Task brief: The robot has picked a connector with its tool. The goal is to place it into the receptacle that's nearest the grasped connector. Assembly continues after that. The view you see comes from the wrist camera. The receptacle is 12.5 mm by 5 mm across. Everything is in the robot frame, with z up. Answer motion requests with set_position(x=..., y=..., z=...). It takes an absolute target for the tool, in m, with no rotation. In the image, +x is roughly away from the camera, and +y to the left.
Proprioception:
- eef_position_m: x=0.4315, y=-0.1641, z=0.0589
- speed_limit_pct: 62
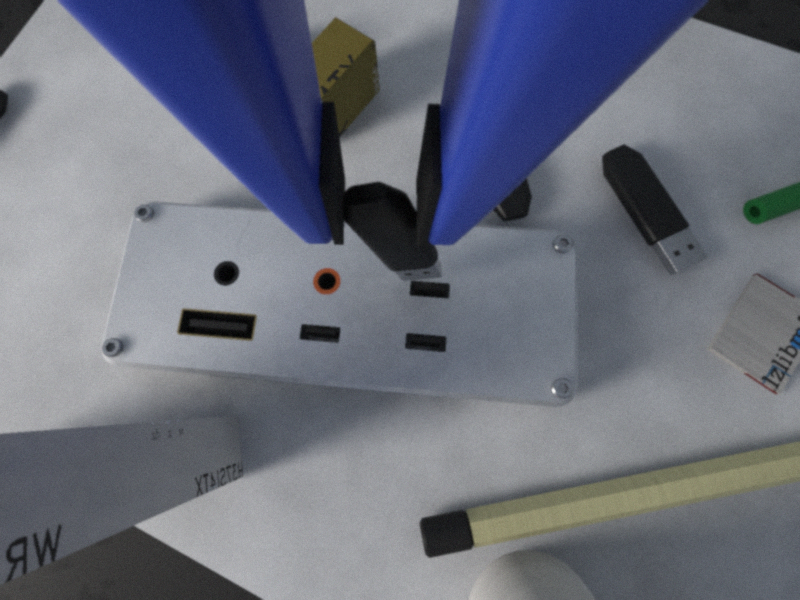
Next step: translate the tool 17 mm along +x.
set_position(x=0.4485, y=-0.1641, z=0.0589)
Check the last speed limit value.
62%
